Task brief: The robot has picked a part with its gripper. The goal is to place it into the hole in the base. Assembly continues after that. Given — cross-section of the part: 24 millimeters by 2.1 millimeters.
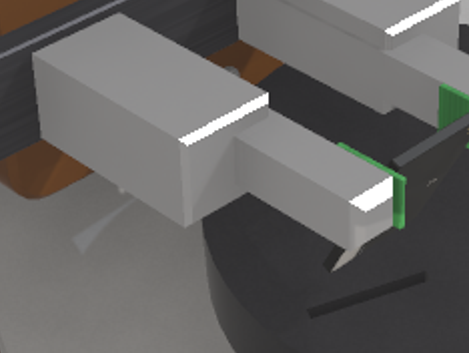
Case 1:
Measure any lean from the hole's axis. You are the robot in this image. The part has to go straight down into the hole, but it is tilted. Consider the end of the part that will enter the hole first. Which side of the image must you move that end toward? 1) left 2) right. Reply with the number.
2

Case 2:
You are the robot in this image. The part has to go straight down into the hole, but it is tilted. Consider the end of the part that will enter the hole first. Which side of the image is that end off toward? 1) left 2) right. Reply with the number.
1

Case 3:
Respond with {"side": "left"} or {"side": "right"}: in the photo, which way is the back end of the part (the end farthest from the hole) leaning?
{"side": "right"}

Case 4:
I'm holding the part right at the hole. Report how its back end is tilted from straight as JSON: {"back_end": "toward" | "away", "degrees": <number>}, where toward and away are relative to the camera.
{"back_end": "toward", "degrees": 2}

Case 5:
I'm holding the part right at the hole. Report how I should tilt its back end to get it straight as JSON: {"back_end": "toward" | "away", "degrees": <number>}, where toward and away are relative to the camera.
{"back_end": "away", "degrees": 2}

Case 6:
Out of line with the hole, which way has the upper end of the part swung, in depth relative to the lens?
Toward the lens

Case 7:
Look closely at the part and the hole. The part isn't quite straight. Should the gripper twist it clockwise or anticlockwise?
clockwise

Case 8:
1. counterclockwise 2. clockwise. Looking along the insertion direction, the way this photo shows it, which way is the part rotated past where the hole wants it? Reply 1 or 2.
1

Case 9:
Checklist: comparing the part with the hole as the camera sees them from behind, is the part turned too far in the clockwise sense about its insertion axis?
No
